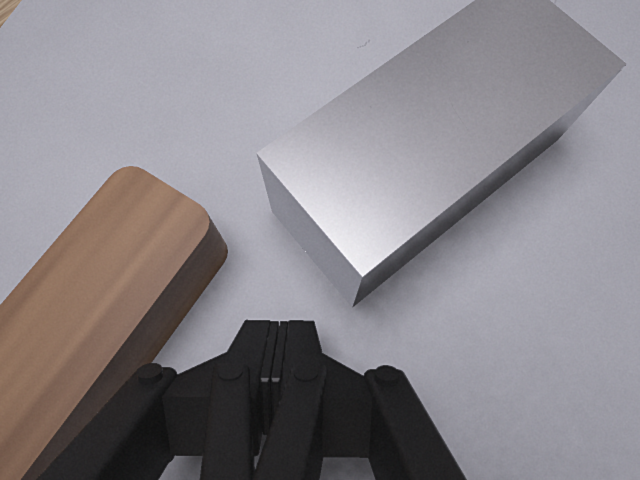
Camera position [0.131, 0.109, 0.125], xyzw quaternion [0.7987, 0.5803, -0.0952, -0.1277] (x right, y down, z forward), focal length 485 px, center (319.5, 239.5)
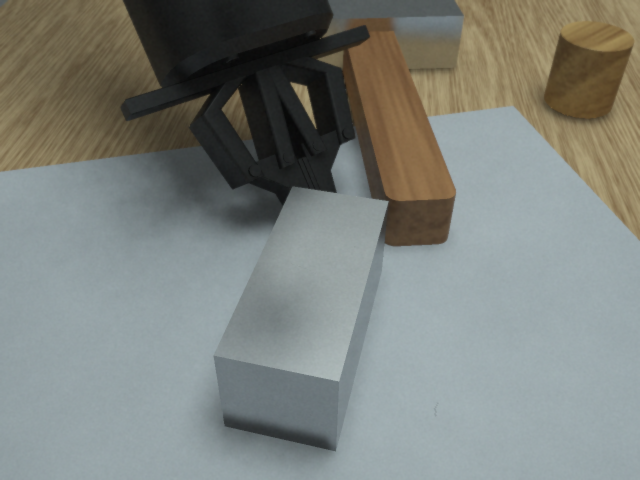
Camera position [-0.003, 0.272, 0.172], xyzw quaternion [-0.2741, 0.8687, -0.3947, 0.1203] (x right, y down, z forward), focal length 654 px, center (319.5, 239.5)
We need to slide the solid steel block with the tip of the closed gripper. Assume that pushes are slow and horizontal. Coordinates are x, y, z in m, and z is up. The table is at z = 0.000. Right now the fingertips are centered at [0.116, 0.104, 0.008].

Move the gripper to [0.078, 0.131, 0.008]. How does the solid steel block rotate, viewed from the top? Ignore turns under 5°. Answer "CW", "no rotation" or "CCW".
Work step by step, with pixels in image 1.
The push goes from [280, 345] to [339, 177].
In image 1, it goes mostly up.
The center of mass is at [431, 145]. Projected to the push's height, it's at [423, 162].
The push's line passes left of the center of mass.
Pushing up, left of the center of mass, turns it clockwise.
Answer: CW
